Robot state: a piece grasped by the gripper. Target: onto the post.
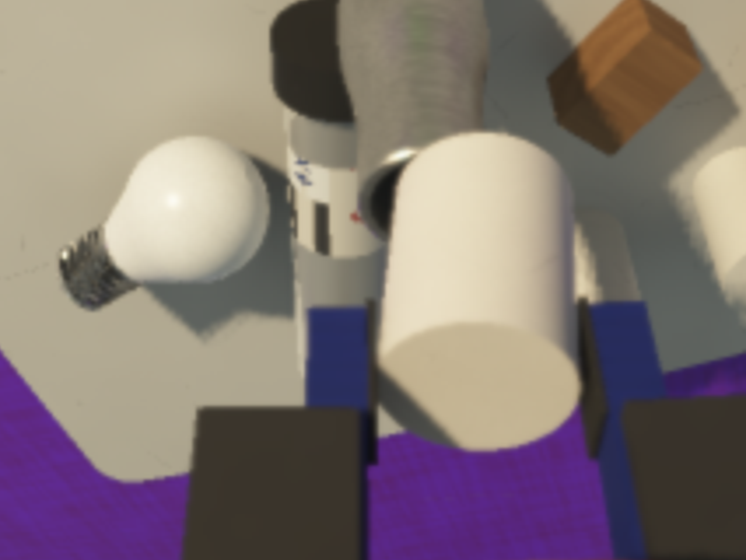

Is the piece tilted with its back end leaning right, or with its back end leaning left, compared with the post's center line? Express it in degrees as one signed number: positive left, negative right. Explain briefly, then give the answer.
Leading end at (484, 200)
30 mm back along its center line: (477, 377)
If it were straight, that would be at (506, 376)
The difference has a component of 29.6 px left
At about 8.84 px/mm, that's 29.6 / 8.84 = 3.3 mm
Its back end leans asin(3.3 / 30) = 6° that way, so its leading end points right
Final answer: 6
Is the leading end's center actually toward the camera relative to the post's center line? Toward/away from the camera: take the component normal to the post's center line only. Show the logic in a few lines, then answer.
Leading end at (484, 200), post at (425, 203)
Gap along the axis ≈ 5.1 mm
Pushed straight on, it lands at (481, 174)
Its miss has a component of 22.9 px toward the camera
Scale that way ≈ 5.51 px/mm
Offset = 22.9 / 5.51 = 4.2 mm
Final answer: Yes
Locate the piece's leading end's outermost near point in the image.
(479, 131)
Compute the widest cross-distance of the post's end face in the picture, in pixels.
137 px
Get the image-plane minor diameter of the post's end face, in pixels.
101 px
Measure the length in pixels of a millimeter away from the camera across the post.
5.4
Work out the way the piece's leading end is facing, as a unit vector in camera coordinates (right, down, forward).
[0.11, -0.63, 0.77]
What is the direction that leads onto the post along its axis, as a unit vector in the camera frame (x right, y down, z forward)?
[0.00, -0.63, 0.78]
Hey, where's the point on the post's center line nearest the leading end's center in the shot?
(427, 228)
